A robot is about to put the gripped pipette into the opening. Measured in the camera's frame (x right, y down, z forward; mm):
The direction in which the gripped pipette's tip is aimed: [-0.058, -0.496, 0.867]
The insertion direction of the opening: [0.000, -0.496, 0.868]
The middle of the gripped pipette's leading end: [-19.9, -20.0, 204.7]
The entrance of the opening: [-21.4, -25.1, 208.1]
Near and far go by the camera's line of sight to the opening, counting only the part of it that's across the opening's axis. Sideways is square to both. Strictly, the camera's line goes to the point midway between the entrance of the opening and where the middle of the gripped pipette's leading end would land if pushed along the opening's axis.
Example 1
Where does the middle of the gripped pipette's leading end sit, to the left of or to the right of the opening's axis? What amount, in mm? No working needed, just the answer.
right, 2.1 mm
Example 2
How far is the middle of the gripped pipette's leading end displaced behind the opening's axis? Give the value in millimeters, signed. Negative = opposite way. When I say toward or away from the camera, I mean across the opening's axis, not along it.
2.2
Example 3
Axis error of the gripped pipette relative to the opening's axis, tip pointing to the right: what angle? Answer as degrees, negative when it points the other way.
-3
